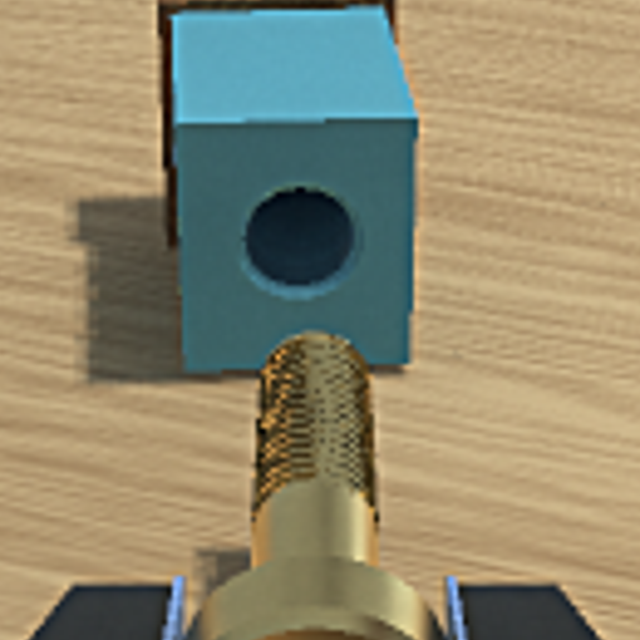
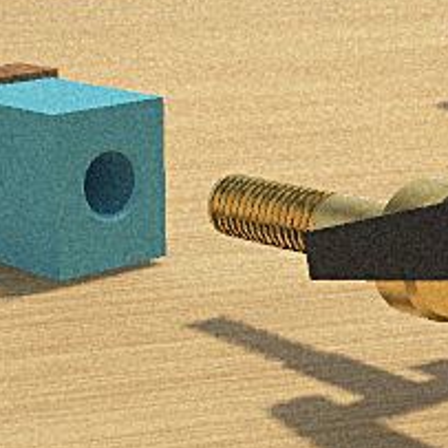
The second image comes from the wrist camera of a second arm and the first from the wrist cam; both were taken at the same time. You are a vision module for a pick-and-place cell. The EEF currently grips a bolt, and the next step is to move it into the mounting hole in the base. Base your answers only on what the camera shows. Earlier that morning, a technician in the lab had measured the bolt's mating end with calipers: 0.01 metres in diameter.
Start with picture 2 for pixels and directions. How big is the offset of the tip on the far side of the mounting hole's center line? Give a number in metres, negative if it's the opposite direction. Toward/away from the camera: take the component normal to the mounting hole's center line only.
-0.0012
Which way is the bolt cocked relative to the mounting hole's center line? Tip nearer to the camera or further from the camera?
further
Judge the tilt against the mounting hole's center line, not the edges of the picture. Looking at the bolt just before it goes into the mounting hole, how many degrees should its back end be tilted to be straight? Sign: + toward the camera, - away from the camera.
-4.7°
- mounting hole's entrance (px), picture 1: [300, 241]
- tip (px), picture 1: [315, 379]
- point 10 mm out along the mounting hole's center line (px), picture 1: [307, 287]
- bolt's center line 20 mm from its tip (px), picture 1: [315, 500]
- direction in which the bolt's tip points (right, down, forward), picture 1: [0.00, -0.58, 0.81]
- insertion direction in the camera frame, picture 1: [-0.08, -0.61, 0.79]
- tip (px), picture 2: [230, 203]
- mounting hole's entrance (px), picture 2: [113, 183]
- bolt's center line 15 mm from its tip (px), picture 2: [292, 217]
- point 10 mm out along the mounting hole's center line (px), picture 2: [151, 192]
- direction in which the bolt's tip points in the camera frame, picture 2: [-0.55, -0.23, 0.80]
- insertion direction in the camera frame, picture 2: [-0.62, -0.24, 0.75]
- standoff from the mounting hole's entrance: 0.0301 m
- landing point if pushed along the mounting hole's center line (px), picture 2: [109, 176]
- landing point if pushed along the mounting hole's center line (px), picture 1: [292, 228]
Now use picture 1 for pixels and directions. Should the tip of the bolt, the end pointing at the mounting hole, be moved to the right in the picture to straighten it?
No
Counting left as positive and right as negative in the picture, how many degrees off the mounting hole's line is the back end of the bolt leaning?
4.0°
